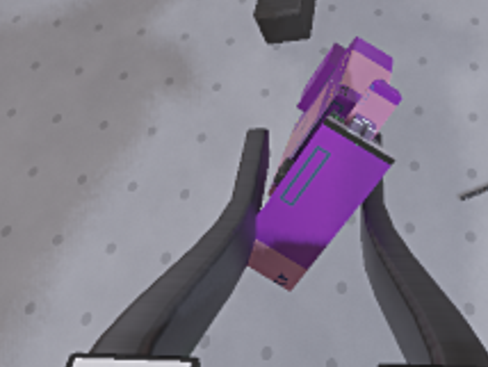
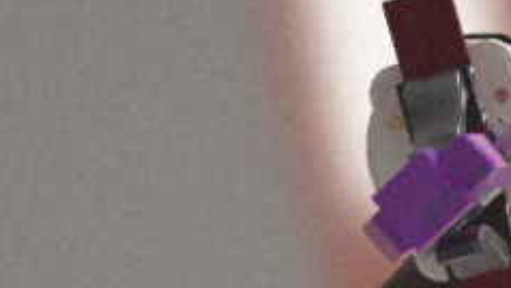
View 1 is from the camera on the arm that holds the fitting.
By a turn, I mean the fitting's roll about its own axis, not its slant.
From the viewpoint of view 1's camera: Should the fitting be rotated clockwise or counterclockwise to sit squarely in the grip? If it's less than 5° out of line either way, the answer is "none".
Counterclockwise

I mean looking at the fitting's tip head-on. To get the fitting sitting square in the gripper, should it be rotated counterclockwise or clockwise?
Clockwise

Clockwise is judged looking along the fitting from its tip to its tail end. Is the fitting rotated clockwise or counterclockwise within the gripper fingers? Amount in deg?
Counterclockwise, 29°

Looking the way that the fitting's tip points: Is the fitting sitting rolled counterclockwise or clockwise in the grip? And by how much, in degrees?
Clockwise, 29°
